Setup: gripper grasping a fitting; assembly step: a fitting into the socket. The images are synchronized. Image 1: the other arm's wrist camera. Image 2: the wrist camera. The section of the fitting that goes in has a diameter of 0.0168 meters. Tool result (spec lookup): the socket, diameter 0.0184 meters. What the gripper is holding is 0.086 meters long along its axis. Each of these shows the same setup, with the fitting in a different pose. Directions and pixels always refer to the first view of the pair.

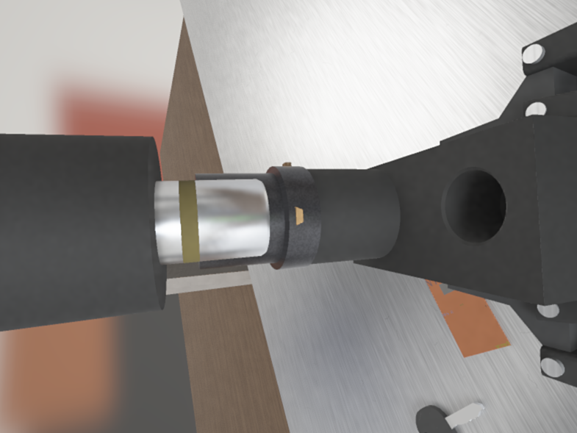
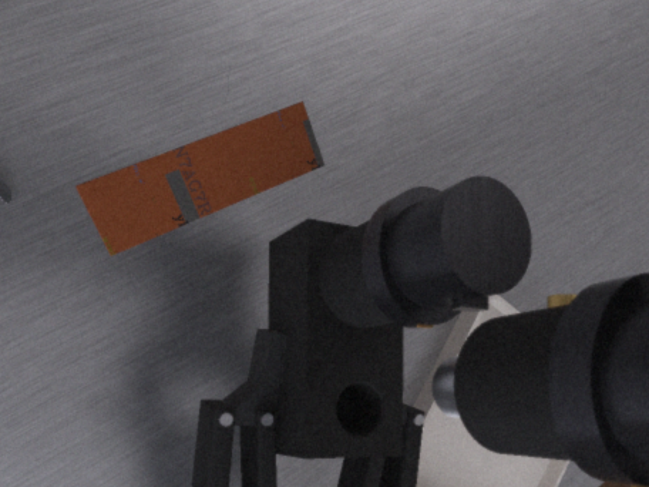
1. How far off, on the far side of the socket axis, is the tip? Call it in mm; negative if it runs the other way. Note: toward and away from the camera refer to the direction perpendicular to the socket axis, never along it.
6.3
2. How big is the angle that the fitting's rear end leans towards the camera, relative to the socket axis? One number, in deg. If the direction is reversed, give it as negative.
0
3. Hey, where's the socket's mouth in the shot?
(470, 206)
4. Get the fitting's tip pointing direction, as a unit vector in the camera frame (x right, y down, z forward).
[0.95, -0.06, 0.30]

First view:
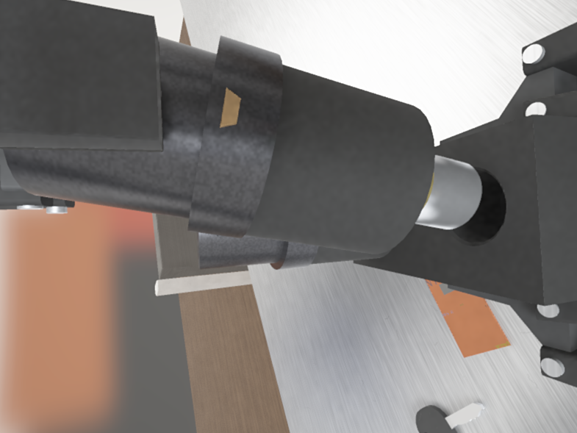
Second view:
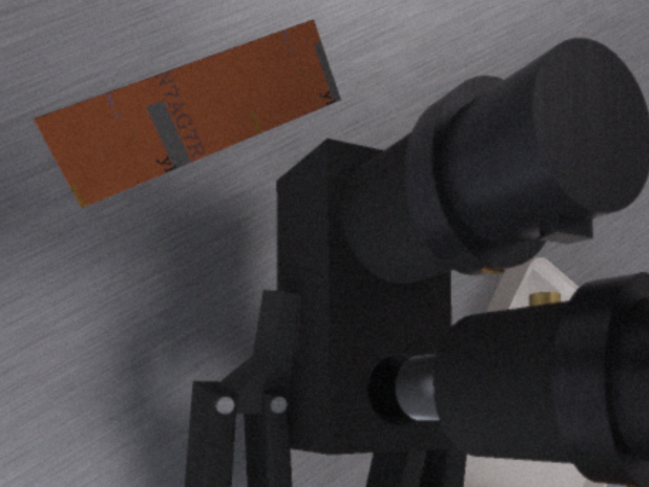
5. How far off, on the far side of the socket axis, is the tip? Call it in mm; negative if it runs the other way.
0.4
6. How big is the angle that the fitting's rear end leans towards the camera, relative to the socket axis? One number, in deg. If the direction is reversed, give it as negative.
-1
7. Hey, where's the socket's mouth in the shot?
(470, 206)
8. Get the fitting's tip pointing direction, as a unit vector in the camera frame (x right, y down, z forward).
[0.94, 0.16, 0.29]

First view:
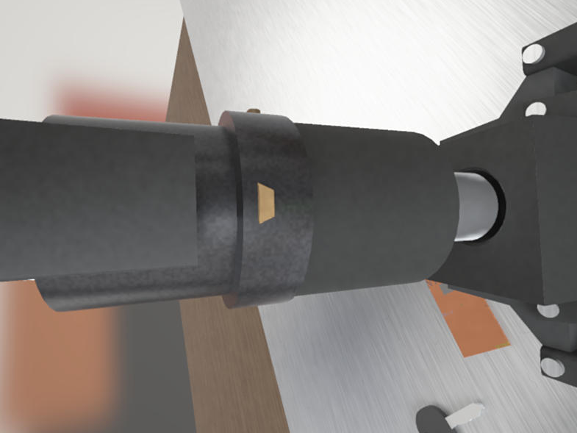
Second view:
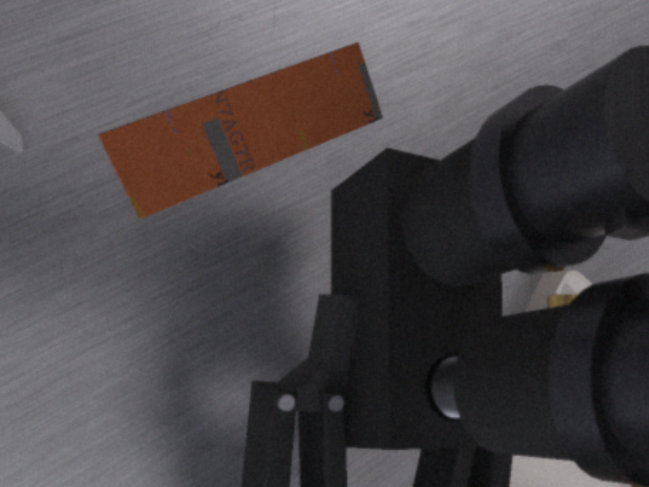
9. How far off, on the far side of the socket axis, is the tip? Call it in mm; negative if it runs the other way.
0.1
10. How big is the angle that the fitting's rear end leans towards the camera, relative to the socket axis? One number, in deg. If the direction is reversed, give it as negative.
2
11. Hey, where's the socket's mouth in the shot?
(470, 206)
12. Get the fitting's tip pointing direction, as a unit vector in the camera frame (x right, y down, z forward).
[0.94, -0.02, 0.33]

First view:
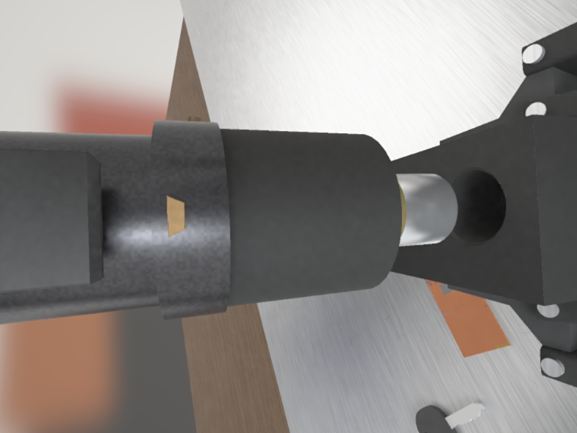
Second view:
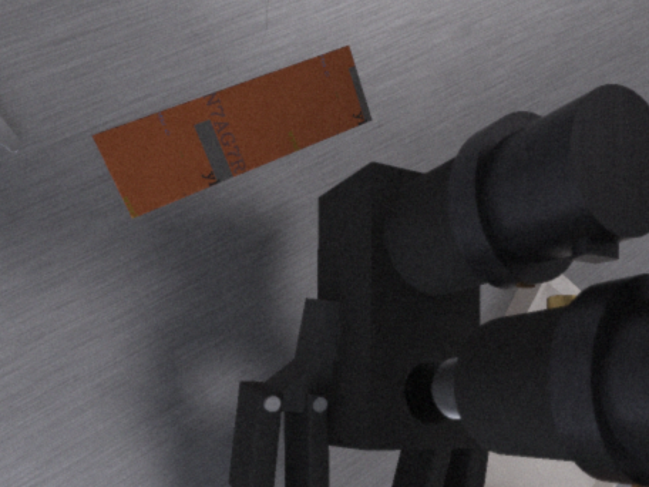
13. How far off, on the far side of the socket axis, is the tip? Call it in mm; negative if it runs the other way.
0.8
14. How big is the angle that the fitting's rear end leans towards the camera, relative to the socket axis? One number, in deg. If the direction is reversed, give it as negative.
0
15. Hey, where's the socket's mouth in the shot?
(470, 206)
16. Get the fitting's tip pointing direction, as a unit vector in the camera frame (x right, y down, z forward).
[0.95, -0.04, 0.30]

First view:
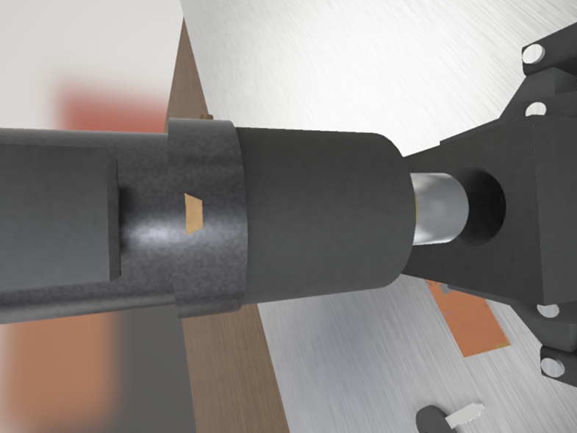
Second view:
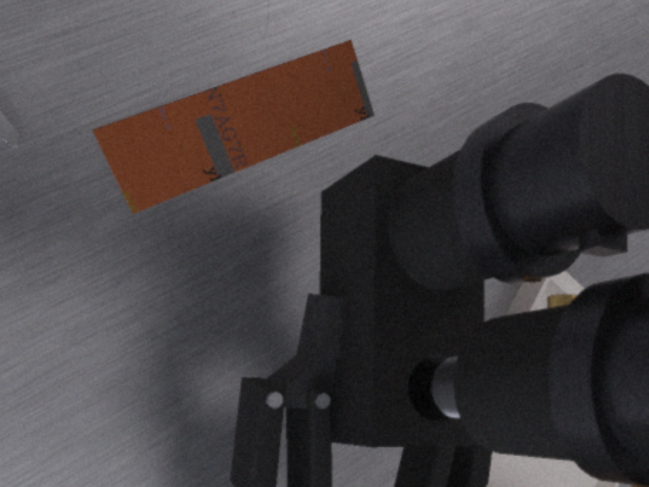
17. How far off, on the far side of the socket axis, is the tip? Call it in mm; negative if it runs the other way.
0.0
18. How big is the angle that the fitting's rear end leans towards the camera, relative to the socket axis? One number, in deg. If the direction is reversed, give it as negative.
0
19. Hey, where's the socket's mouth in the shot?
(470, 206)
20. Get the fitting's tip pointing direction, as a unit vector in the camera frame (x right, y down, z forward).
[0.95, -0.04, 0.30]
